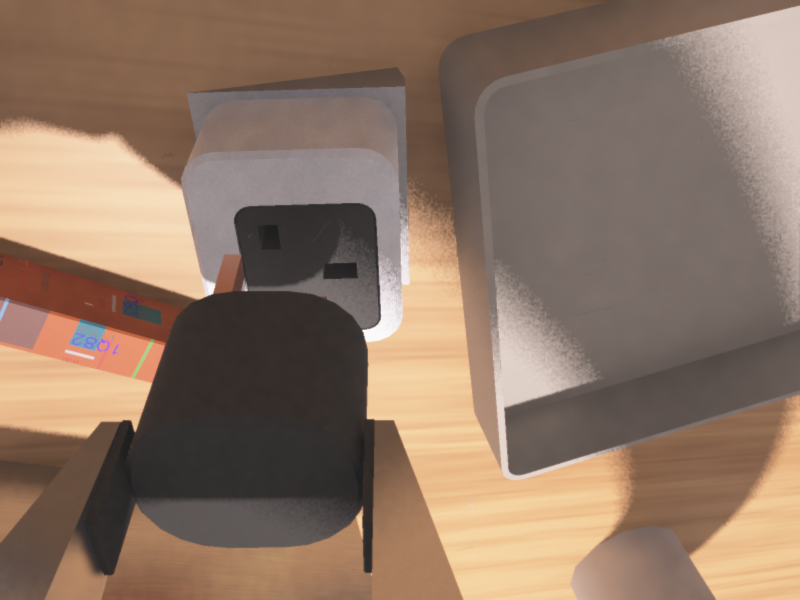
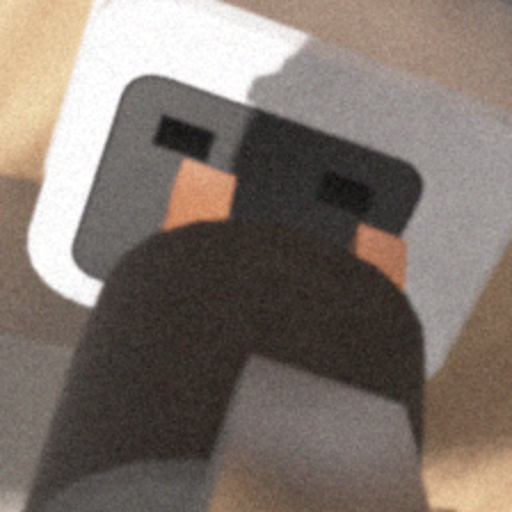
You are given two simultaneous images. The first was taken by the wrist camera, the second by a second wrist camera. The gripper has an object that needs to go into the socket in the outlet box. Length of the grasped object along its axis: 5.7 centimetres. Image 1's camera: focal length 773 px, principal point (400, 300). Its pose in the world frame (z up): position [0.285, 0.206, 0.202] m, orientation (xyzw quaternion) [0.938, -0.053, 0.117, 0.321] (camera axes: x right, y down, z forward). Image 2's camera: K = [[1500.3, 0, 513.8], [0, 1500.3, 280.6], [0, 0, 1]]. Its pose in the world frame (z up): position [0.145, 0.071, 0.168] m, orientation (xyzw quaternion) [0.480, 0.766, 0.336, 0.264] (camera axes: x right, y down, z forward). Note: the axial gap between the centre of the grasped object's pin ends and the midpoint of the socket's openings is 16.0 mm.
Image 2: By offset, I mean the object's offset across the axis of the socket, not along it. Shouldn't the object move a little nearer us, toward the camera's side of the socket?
No
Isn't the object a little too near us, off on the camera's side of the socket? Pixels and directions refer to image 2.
Yes
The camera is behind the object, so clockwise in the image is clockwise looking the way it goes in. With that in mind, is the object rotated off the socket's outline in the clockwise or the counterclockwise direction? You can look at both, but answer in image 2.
It's rotated off in the clockwise direction.
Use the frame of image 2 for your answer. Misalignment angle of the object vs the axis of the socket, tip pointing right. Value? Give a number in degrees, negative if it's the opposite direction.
0
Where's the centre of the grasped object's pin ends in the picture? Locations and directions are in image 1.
(279, 301)
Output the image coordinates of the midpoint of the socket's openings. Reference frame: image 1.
(311, 271)
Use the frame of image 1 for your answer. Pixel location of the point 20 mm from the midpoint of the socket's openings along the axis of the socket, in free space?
(304, 320)
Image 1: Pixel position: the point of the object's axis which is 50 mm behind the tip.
(251, 462)
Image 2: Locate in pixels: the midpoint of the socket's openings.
(244, 221)
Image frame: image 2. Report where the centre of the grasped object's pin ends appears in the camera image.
(265, 267)
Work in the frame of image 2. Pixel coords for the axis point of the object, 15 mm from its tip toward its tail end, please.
(251, 346)
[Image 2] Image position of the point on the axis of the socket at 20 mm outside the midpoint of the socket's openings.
(223, 316)
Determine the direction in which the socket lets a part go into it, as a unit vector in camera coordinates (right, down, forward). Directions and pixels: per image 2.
[-0.02, -0.61, 0.79]
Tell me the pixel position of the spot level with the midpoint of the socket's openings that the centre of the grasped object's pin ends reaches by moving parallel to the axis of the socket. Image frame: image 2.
(279, 194)
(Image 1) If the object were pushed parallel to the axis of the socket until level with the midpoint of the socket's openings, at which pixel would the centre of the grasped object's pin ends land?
(286, 263)
